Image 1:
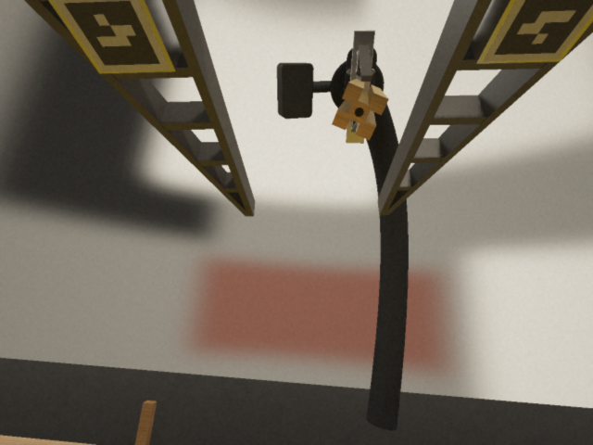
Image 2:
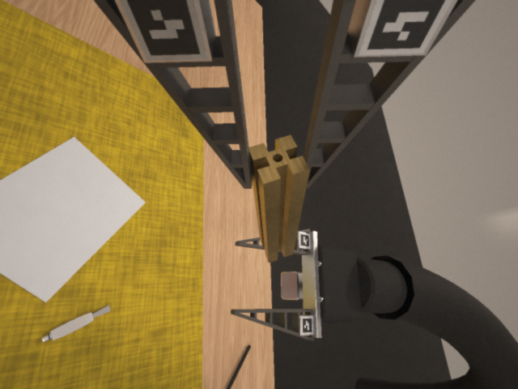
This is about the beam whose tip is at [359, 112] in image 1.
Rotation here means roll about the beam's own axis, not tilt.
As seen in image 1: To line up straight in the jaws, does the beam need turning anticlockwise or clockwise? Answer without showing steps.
Anticlockwise
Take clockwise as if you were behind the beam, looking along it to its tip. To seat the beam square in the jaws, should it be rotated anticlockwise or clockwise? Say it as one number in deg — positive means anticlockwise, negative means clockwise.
-20
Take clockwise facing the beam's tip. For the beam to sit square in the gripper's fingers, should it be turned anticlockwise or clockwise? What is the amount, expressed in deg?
Anticlockwise, 20°
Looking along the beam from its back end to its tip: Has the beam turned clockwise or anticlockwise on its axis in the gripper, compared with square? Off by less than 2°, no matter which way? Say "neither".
Anticlockwise
